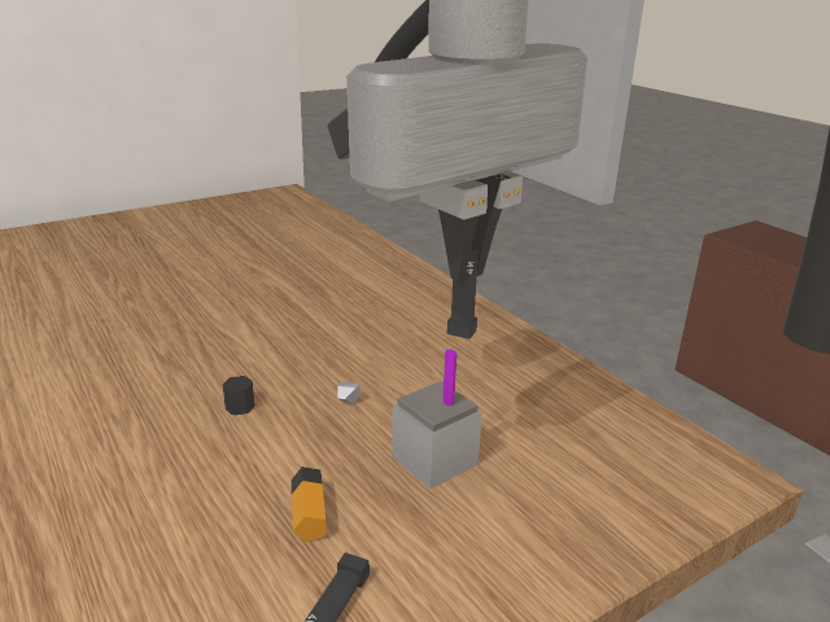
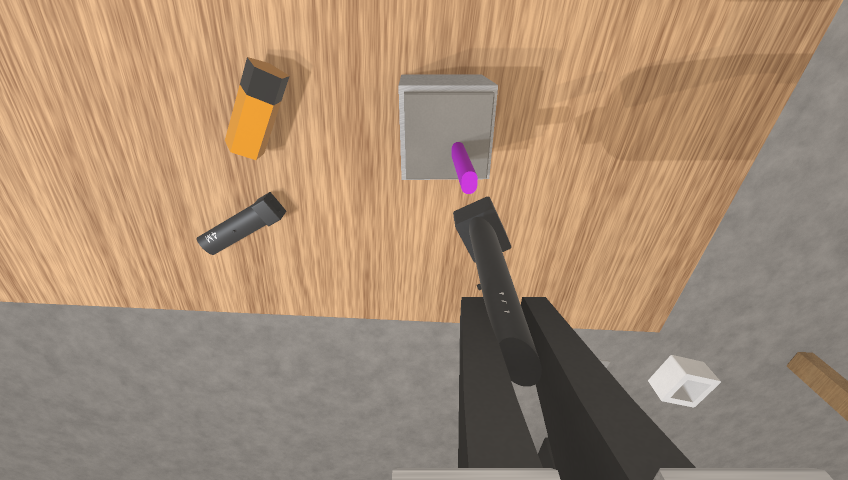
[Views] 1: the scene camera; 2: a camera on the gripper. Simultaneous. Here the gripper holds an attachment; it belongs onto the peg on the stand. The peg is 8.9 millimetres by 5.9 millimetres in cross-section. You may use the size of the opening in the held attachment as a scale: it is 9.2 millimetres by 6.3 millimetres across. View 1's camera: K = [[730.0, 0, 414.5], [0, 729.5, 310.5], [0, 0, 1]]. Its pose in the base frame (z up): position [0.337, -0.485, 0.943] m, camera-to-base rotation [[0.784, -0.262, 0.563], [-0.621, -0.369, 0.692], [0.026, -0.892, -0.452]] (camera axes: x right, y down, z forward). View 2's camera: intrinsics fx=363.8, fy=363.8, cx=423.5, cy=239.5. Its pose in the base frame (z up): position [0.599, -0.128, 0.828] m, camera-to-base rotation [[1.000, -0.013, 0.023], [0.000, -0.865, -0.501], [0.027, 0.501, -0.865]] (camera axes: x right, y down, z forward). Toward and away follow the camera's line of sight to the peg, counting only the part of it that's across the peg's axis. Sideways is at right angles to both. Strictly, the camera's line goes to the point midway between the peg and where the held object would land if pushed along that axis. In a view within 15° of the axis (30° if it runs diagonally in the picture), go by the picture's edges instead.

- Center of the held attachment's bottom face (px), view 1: (461, 332)
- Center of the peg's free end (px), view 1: (451, 352)
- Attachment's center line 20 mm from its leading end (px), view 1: (463, 304)
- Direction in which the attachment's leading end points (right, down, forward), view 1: [-0.01, 0.88, 0.47]
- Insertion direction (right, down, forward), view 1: [-0.03, 0.89, 0.45]
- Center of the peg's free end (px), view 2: (469, 182)
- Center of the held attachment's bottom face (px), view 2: (479, 222)
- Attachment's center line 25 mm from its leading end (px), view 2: (491, 265)
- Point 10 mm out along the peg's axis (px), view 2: (473, 193)
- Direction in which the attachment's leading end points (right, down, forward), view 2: [0.00, -0.51, 0.86]
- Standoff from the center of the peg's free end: 17.7 mm
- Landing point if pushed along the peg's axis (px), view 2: (472, 201)
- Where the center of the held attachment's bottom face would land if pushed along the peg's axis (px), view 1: (460, 356)

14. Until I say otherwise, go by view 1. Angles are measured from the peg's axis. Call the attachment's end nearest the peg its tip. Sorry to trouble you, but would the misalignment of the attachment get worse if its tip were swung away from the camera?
Yes

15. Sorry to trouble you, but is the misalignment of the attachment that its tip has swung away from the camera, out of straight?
Yes

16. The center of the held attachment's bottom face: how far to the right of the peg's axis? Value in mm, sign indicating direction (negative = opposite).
6.2

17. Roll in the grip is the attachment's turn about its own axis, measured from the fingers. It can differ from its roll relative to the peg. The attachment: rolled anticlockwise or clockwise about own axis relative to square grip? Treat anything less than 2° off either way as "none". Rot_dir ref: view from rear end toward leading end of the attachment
Anticlockwise

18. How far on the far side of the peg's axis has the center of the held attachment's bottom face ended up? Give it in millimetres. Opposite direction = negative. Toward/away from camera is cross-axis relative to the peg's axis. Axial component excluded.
-4.3

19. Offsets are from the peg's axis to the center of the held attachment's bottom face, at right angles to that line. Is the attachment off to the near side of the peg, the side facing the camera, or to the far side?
near

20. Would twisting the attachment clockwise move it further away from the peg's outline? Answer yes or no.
No

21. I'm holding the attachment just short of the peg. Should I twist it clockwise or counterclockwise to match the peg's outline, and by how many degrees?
Clockwise, 27.1 degrees.
